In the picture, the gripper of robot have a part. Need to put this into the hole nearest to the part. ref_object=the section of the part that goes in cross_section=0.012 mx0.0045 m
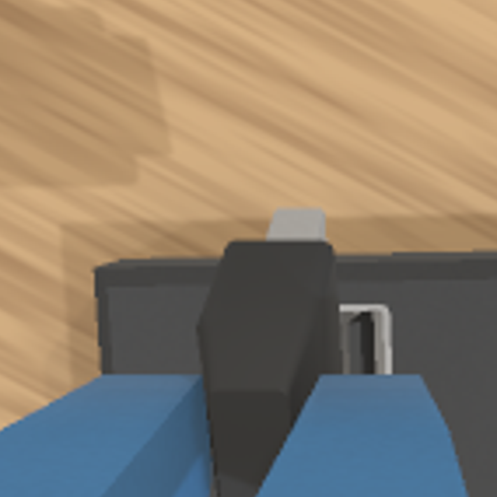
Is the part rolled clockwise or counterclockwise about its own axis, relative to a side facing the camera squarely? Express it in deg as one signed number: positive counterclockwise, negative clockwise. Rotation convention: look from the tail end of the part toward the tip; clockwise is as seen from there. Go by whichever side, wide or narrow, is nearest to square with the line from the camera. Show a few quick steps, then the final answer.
Across its tip, its midline runs from [280, 267] to [328, 267]
Square to the camera, that would run from [280, 260] to [328, 273]
So it's rolled about 17° counterclockwise
Answer: +17
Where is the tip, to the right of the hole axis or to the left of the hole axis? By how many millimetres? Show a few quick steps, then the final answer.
Tip at [304, 267], hole at [362, 366]
Gap along the axis ≈ 28.3 mm
Pushed straight in, it lands at [349, 242]
Its miss has a component of 11.4 px left
Scale that way ≈ 9.07 px/mm
Offset = 11.4 / 9.07 = 1.3 mm
Answer: left, 1.3 mm
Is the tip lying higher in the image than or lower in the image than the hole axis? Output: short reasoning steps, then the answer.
Tip at [304, 267], hole at [362, 366]
Gap along the axis ≈ 28.3 mm
Pushed straight in, it lands at [349, 242]
Its miss has a component of 123.8 px toward the top of the picture
Scale that way ≈ 9.07 px/mm
Offset = 123.8 / 9.07 = 13.6 mm
Answer: higher
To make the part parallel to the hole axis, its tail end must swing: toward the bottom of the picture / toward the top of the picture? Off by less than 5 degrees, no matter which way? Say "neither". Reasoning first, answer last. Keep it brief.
Tip at [304, 267]
30 mm back along its center line: [257, 443]
If it were straight, that would be at [235, 304]
The difference has a component of 143.1 px toward the bottom of the picture
At about 13.07 px/mm, that's 143.1 / 13.07 = 10.9 mm
Its tail end leans asin(10.9 / 30) = 21° that way, so its tip points toward the top of the picture
Answer: up
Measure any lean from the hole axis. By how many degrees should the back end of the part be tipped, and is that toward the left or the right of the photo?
2°, toward the left.
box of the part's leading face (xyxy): [274, 207, 333, 324]
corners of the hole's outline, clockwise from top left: [337, 311], [382, 310], [387, 421], [343, 422]
